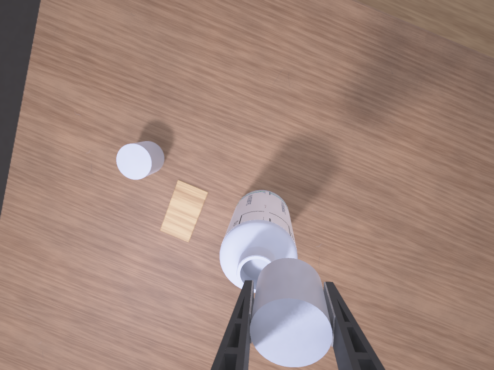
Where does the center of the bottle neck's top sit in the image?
[256, 274]
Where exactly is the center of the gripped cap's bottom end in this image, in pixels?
[289, 286]
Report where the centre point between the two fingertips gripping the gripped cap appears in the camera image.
[288, 294]
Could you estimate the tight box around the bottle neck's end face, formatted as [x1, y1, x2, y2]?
[237, 256, 276, 291]
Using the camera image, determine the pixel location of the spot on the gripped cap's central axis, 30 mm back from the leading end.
[290, 333]
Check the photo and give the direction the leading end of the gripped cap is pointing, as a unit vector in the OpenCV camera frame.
[0.13, -0.25, 0.96]
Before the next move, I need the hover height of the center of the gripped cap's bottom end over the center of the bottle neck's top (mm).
32.7 mm
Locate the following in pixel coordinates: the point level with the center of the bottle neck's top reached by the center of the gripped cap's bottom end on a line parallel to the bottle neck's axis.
[285, 255]
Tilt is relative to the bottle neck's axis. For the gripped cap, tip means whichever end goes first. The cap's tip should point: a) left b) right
a
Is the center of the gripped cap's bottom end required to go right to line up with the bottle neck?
No
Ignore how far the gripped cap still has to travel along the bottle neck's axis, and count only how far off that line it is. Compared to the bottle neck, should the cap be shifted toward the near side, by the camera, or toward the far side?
Toward the far side, 13.0 mm.
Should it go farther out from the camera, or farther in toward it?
Farther out from the camera, 13.0 mm.
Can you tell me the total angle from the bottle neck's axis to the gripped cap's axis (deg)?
3 deg
